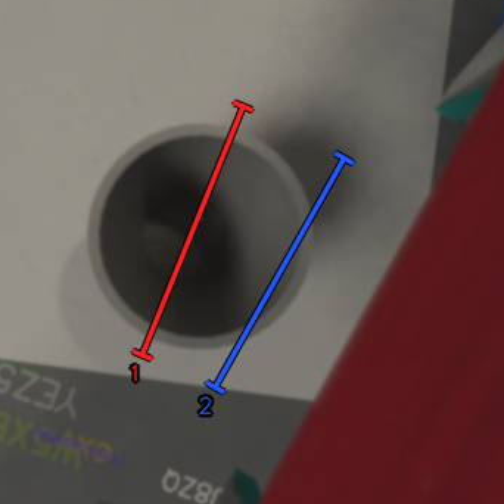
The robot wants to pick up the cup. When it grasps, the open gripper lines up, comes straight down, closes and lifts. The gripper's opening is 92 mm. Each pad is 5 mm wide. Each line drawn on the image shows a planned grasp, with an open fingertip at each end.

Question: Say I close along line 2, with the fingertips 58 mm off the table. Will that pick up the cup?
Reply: No.
